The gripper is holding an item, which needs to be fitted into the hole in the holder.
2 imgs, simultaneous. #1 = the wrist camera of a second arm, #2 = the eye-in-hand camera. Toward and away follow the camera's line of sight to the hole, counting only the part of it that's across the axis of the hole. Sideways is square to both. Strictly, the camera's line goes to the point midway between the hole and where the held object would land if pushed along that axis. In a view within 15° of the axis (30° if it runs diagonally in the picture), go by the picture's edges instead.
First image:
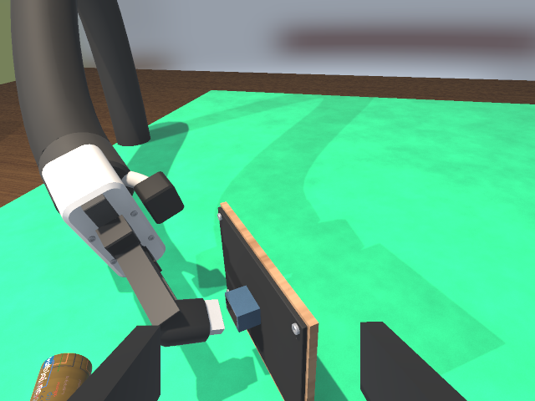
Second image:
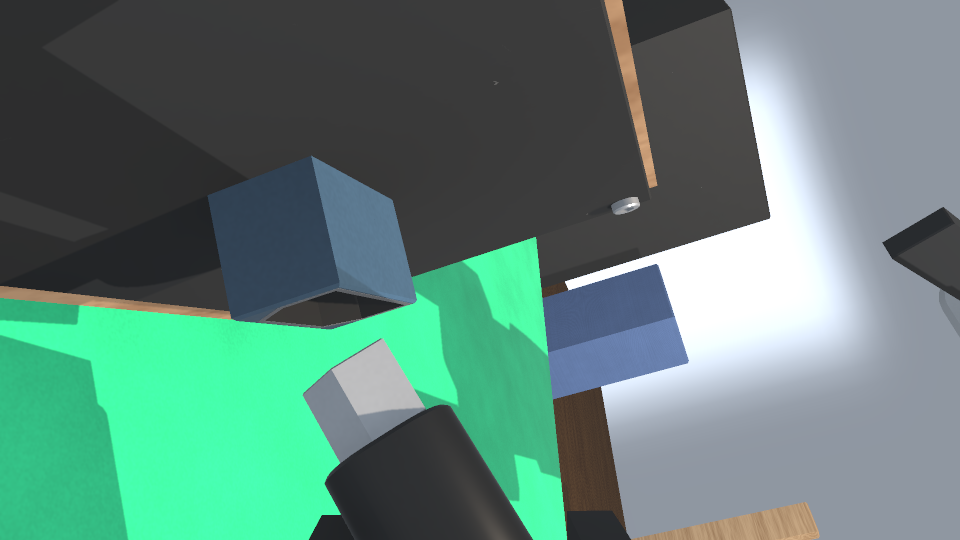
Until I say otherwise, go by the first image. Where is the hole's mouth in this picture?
(231, 312)
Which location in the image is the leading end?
(218, 317)
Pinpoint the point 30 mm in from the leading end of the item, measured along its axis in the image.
(174, 322)
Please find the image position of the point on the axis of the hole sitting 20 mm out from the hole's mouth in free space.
(202, 322)
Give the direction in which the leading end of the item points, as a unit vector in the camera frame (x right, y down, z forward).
[0.87, 0.07, 0.49]
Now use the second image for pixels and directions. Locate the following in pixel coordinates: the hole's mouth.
(334, 311)
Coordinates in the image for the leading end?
(354, 379)
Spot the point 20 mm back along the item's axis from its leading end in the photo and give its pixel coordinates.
(432, 514)
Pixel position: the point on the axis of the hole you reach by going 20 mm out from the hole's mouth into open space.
(367, 461)
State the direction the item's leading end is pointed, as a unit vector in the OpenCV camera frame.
[-0.54, -0.80, 0.28]
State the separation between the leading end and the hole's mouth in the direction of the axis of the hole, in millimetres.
9.3 mm
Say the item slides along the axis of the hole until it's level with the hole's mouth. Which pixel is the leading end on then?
(339, 311)
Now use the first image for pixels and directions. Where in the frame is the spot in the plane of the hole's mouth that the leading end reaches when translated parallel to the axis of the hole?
(231, 313)
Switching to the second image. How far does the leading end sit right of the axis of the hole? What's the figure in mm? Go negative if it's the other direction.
0.6
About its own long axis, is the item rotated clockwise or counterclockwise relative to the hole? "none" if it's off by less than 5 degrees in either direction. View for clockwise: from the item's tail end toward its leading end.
clockwise
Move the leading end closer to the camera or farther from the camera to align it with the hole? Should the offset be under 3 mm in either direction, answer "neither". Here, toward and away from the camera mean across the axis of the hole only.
neither
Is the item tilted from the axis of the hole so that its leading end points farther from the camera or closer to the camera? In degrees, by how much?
farther, 9 degrees
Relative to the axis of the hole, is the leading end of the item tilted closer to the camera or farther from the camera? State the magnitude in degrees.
farther, 9 degrees
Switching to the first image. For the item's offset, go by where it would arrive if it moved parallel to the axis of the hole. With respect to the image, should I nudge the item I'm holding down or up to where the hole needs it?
up
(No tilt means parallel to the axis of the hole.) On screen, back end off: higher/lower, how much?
Higher, 13°
